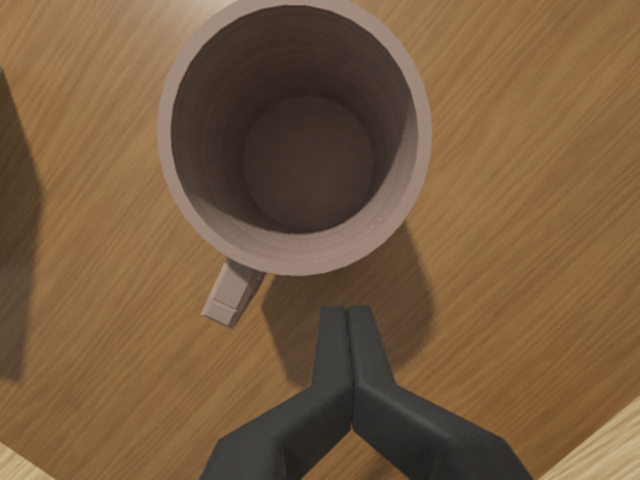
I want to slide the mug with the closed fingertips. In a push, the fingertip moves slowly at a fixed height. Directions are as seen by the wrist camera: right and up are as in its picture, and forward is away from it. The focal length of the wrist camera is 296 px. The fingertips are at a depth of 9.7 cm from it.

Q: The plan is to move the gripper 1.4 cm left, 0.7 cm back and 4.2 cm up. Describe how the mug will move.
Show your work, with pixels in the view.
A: The push goes from [345, 329] to [301, 199].
In the view, it goes mostly up.
The center of mass is at [297, 173]. Projected to the push's height, it's at [288, 167].
The push's line passes through the center of mass.
Pushing up, through the center of mass, slides it with almost no turn.
Answer: It slides along with almost no turn.
